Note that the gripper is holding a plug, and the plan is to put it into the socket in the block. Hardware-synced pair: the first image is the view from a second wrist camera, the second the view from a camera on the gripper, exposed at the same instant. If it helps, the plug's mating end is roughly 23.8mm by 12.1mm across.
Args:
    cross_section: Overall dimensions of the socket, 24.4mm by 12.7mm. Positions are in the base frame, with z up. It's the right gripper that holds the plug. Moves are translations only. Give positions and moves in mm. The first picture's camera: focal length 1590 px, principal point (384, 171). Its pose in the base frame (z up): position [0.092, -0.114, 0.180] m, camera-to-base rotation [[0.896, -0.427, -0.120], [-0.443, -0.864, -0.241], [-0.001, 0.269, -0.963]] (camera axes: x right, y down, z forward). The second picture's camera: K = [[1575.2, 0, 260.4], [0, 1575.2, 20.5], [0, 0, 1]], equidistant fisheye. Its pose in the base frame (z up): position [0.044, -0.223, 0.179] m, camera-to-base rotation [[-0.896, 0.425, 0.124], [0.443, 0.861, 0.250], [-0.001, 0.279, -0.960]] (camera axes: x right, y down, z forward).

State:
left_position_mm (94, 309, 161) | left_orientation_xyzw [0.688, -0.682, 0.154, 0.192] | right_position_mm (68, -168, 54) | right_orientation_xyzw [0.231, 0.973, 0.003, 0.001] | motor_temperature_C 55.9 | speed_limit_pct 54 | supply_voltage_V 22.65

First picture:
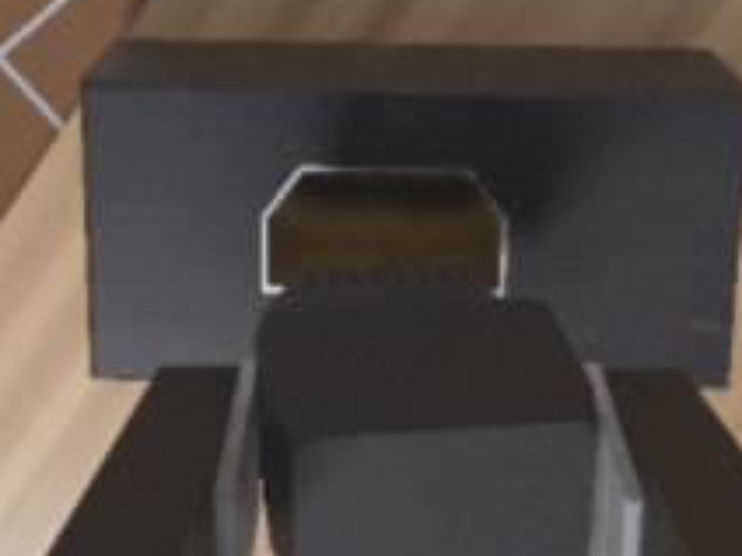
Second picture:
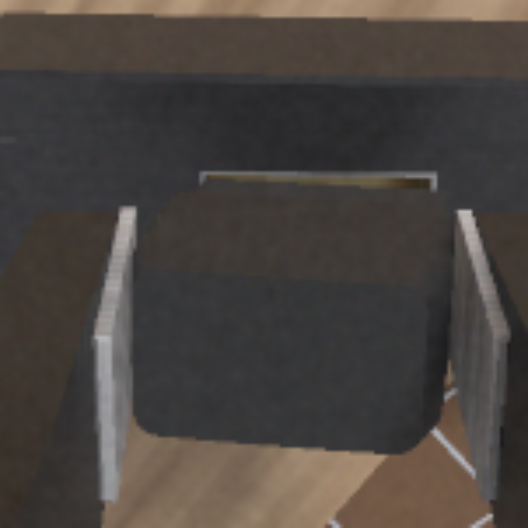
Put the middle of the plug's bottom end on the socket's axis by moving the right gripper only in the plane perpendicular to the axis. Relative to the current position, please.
(2, 4, 0)
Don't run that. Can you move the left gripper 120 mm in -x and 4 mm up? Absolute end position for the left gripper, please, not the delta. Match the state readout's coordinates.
(-26, 309, 165)
